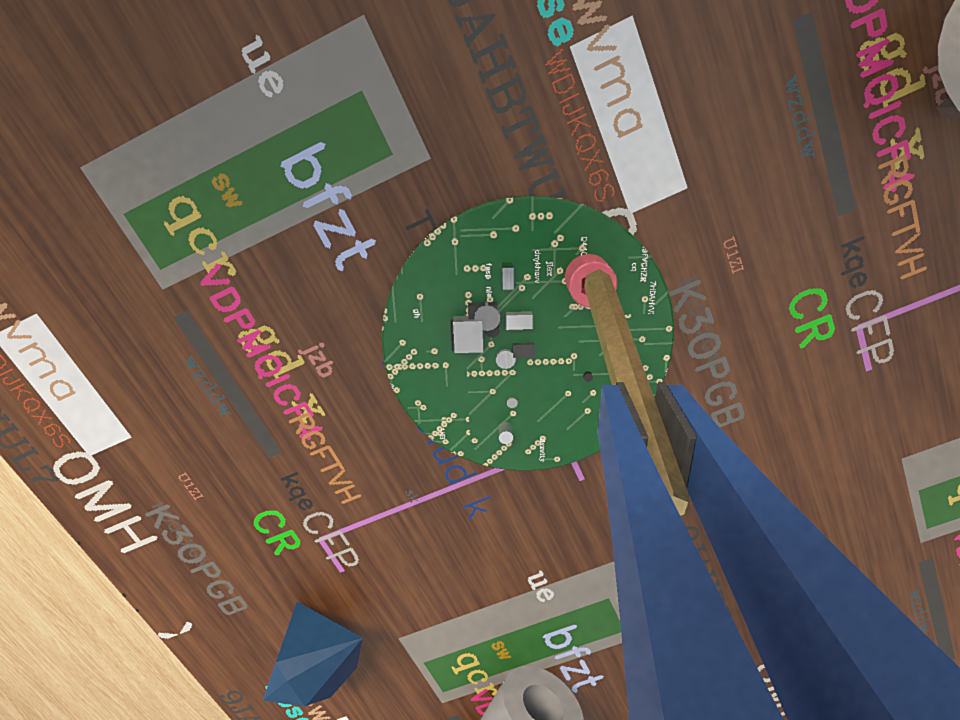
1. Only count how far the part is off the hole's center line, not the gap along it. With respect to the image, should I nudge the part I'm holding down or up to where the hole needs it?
down
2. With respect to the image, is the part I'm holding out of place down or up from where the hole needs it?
up
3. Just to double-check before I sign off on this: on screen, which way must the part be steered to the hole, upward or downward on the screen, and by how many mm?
Downward, 3 mm
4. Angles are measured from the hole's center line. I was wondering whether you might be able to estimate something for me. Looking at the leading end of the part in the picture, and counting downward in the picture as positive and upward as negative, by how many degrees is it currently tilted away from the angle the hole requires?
-15.7°
